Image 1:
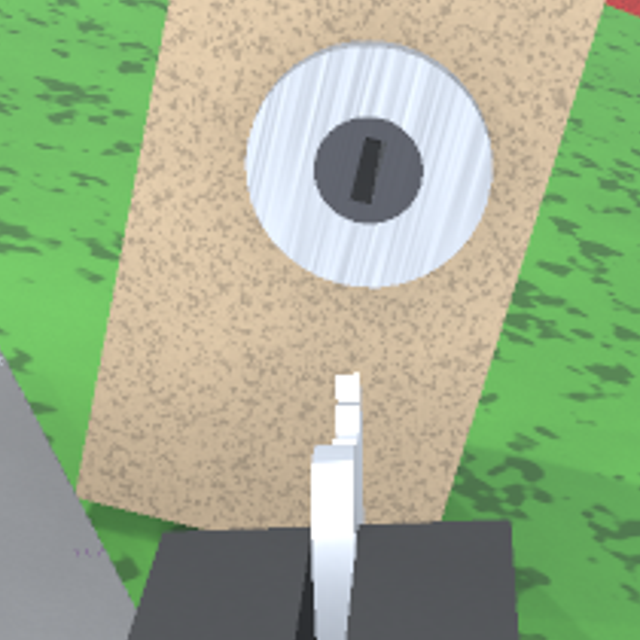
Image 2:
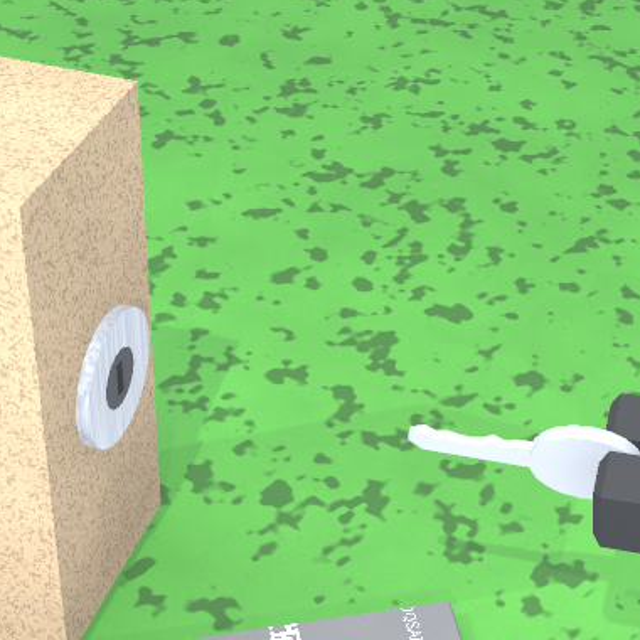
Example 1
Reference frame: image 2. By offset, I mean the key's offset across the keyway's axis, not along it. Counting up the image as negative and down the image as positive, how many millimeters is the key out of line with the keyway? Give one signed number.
-1 mm
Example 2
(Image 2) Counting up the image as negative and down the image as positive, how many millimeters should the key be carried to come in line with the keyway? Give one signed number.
+1 mm
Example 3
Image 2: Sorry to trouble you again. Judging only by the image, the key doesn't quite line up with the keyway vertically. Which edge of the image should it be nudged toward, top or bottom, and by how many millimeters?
Bottom, 1 mm
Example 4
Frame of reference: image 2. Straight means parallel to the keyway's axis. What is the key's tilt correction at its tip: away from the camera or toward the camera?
The tip needs 2° away from the camera.
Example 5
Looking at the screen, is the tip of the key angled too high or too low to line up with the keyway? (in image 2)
Too low
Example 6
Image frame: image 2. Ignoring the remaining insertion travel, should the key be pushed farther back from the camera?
No.
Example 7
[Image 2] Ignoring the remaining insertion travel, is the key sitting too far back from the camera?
Yes.
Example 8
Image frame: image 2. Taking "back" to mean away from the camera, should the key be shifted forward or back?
forward
